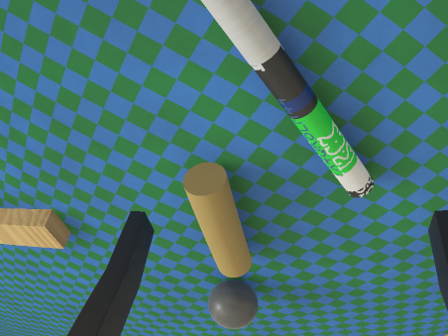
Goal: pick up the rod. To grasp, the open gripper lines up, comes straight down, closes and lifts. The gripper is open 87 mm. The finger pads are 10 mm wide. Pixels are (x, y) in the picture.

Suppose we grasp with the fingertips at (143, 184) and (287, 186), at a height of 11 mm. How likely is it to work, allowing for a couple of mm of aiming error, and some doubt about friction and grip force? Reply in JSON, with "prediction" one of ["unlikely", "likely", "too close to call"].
{"prediction": "likely"}
